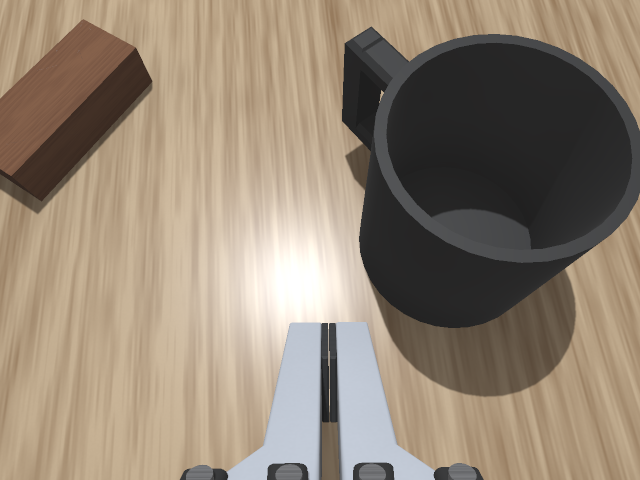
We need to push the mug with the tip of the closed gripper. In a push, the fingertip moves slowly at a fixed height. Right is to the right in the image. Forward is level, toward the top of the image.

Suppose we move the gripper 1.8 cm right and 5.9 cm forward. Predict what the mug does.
It slides, and turns clockwise by about 25° (seen from above).
